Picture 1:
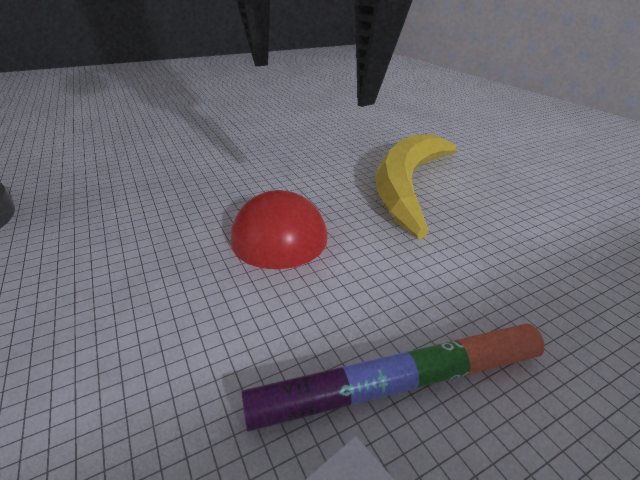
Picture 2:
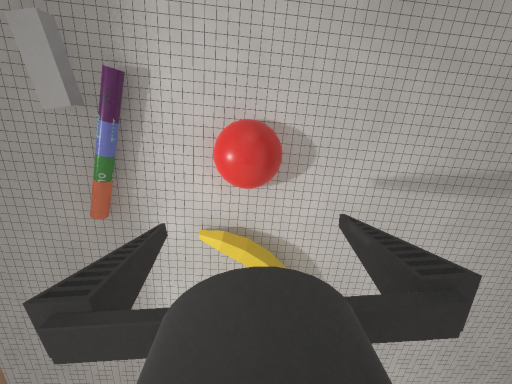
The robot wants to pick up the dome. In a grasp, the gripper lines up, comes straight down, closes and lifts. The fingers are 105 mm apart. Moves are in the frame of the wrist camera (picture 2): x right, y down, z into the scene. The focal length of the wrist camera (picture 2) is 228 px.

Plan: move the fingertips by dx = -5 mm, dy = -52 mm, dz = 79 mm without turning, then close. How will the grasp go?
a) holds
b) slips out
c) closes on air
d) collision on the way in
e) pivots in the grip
a

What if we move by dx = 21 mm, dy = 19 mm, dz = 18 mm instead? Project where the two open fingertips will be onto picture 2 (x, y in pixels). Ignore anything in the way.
(208, 253) and (360, 244)

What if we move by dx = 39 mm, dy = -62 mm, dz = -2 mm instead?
(230, 126) and (404, 118)

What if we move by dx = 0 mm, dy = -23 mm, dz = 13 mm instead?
(174, 192) and (332, 183)

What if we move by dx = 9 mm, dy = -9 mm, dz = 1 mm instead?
(182, 214) and (353, 205)
